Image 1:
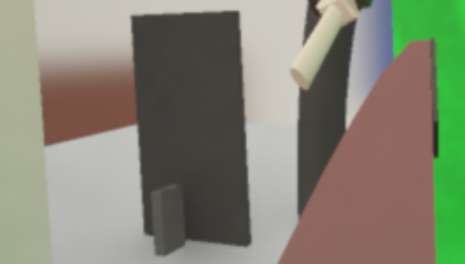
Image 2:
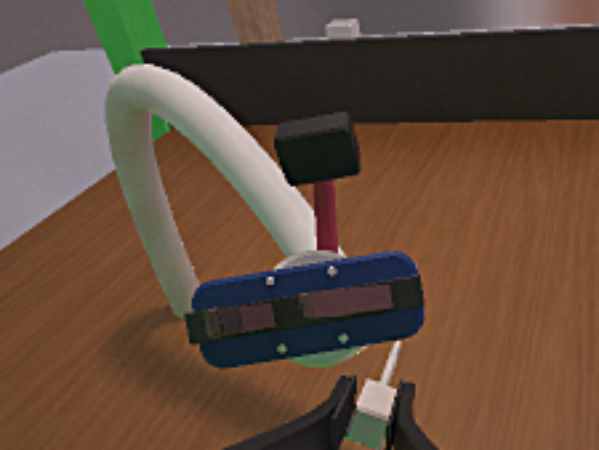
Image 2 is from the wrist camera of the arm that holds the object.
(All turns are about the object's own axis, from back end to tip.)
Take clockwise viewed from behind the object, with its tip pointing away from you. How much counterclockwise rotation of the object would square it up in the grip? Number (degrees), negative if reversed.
16
